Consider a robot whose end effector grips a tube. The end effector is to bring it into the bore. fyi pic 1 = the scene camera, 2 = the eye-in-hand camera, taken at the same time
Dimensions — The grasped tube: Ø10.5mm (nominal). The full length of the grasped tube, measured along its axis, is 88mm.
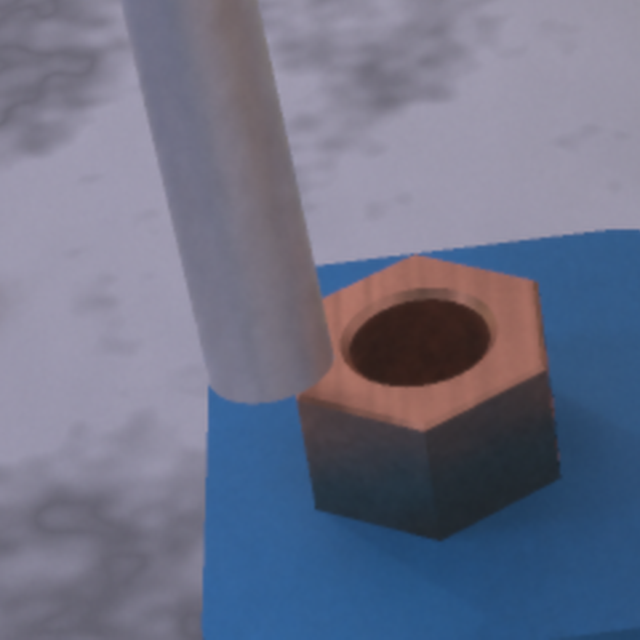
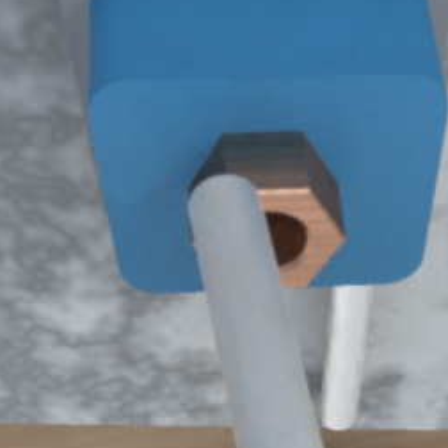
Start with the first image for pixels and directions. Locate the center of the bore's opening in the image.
x=418, y=336

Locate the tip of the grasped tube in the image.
x=271, y=367

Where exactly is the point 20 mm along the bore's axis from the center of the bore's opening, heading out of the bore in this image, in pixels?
x=390, y=145

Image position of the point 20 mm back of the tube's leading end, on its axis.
x=225, y=159

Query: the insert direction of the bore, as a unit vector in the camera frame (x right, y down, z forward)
[0.07, 0.85, 0.53]

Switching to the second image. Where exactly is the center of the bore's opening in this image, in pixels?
x=269, y=244

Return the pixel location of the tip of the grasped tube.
x=224, y=205

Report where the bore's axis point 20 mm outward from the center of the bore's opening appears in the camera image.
x=279, y=346

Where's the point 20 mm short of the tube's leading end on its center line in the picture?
x=248, y=308

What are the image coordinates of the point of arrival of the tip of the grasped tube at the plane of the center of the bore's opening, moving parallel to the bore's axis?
x=223, y=185

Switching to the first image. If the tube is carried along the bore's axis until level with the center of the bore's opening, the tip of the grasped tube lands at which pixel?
x=278, y=403

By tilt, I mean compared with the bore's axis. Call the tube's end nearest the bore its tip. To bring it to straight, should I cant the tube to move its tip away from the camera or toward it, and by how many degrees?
Tip away from the camera, 6°

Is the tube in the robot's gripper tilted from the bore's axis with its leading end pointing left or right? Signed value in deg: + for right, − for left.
2

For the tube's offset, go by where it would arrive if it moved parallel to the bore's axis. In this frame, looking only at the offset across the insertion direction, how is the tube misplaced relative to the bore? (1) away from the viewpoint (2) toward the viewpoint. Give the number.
2

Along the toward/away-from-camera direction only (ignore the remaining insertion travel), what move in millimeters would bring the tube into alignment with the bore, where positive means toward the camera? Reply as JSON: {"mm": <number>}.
{"mm": -5.5}
